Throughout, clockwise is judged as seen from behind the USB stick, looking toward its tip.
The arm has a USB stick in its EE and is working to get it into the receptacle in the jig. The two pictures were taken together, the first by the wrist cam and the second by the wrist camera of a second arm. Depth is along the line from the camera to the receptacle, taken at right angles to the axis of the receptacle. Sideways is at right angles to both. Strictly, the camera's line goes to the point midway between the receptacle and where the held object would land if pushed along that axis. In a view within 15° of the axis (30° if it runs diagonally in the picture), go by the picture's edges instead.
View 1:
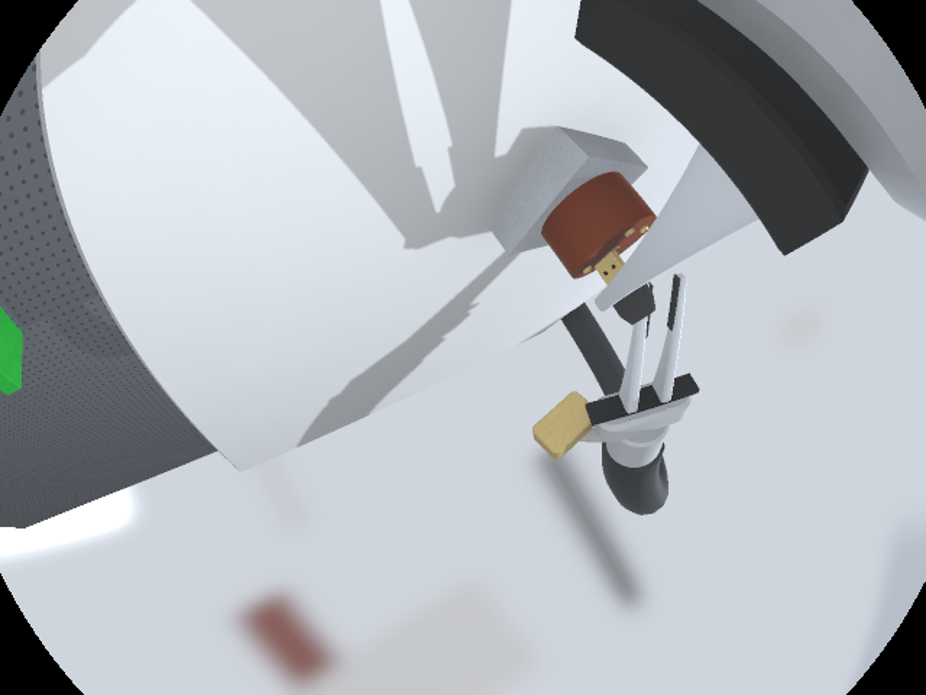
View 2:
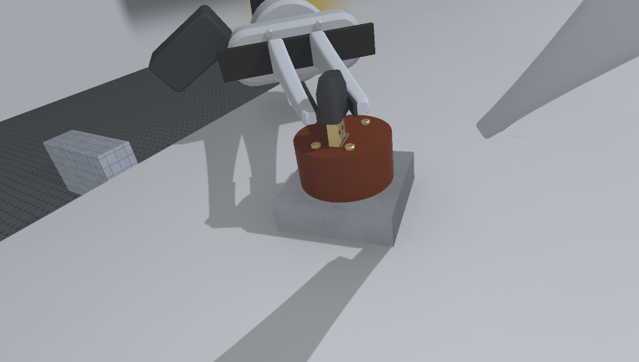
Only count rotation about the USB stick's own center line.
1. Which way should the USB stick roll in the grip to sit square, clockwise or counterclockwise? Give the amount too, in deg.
Counterclockwise, 29°

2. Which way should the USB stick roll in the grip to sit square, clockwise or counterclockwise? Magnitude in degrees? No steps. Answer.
Counterclockwise, 29°
